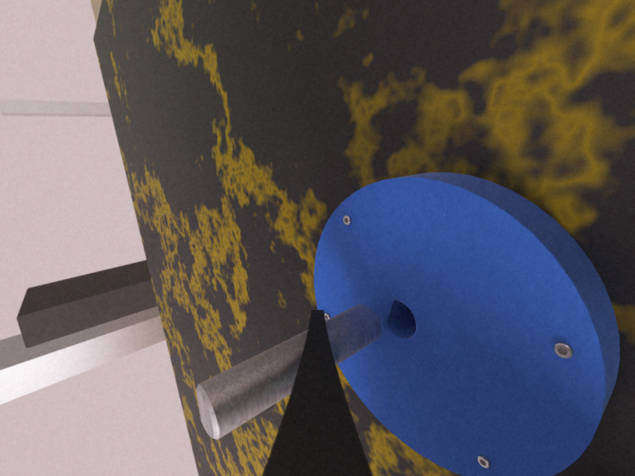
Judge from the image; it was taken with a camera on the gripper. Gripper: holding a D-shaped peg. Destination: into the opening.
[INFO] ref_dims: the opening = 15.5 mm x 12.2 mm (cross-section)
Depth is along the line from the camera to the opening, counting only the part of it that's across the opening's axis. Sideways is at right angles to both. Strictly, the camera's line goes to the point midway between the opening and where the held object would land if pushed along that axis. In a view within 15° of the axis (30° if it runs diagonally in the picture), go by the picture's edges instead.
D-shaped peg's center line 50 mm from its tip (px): [257, 383]
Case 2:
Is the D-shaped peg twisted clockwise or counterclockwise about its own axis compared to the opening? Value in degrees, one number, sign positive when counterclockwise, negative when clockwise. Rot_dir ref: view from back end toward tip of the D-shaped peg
12.4
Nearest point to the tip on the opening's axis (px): [385, 327]
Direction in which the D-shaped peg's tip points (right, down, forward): [0.76, -0.22, 0.61]
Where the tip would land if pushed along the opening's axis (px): [379, 314]
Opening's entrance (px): [397, 320]
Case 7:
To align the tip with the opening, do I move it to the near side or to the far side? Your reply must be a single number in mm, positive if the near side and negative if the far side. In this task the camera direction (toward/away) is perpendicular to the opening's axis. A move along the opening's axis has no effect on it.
7.2
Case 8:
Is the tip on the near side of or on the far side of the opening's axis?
Far side
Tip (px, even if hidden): [367, 321]
